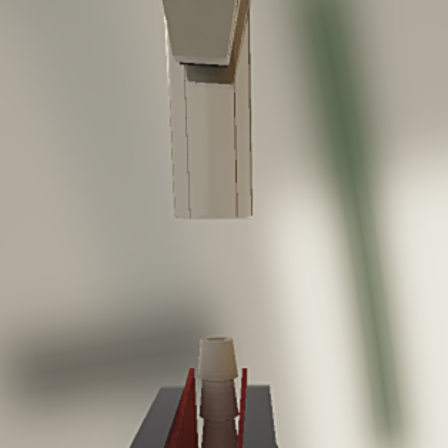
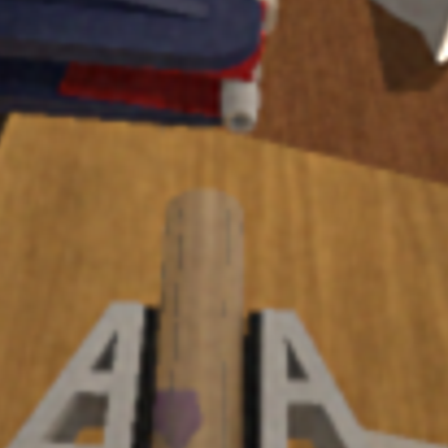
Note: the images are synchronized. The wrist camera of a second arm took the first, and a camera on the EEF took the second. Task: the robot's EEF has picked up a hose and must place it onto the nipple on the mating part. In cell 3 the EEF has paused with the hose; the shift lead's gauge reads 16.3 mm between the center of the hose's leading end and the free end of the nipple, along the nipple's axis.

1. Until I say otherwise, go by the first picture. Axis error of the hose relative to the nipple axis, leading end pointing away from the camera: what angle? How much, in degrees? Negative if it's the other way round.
-1

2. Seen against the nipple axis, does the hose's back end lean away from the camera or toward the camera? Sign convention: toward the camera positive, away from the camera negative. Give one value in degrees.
-1

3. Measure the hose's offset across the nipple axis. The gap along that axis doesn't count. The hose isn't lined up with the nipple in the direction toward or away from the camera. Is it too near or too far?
Too near
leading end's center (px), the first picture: (213, 218)
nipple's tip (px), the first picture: (216, 338)
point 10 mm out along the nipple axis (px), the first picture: (214, 266)
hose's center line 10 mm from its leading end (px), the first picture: (211, 134)
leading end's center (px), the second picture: (204, 211)
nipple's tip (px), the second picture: (239, 122)
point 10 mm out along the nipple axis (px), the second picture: (238, 175)
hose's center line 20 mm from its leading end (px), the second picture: (200, 342)
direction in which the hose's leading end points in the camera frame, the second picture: [0.04, -0.67, 0.74]
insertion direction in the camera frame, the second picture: [0.06, -0.67, 0.74]
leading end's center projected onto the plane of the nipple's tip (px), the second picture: (208, 122)
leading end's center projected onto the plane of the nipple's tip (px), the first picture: (217, 344)
